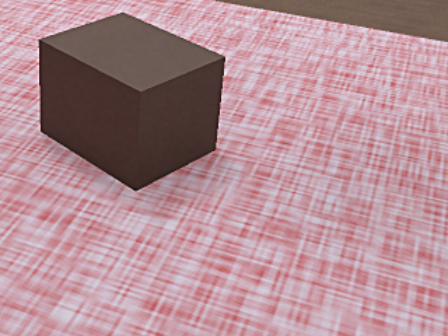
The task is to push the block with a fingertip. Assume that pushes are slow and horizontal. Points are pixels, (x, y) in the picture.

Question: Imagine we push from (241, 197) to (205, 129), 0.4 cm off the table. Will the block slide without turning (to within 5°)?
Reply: No.
